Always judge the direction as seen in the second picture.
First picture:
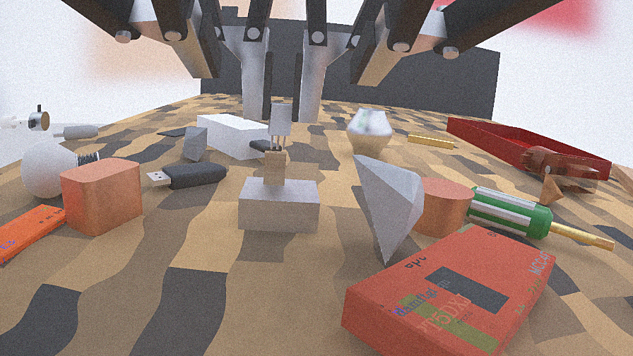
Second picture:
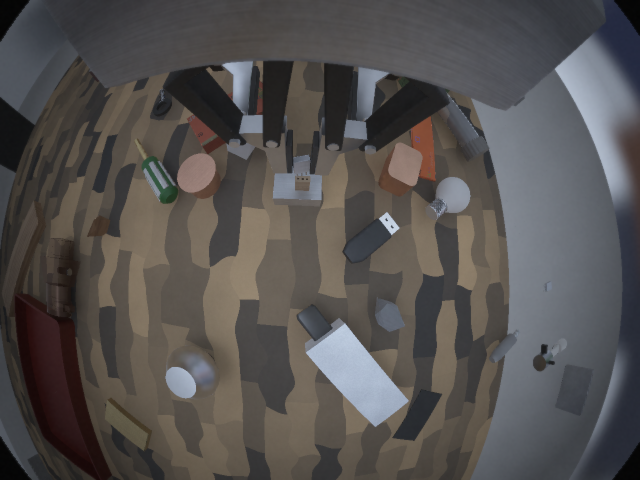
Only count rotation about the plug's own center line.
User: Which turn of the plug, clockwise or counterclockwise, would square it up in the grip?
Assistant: Clockwise
